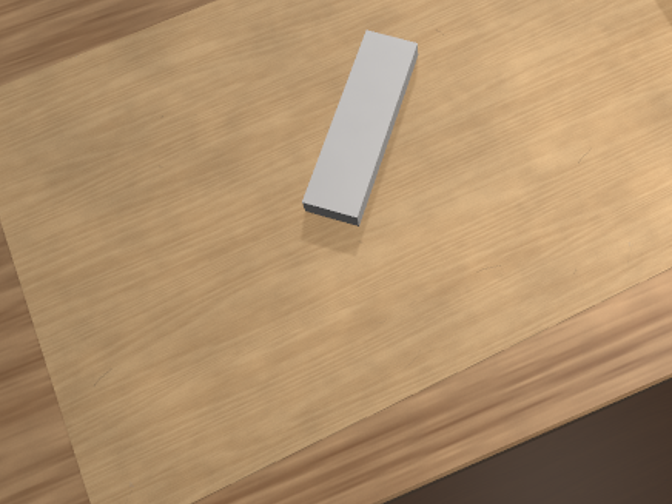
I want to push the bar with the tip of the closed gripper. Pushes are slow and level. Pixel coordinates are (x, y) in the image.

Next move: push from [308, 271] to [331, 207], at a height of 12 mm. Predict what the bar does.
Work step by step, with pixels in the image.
In the image, it goes mostly up.
The center of mass is at [362, 125].
The push's line passes through the center of mass.
Pushing up, through the center of mass, slides it with almost no turn.
Answer: It slides along with almost no turn.
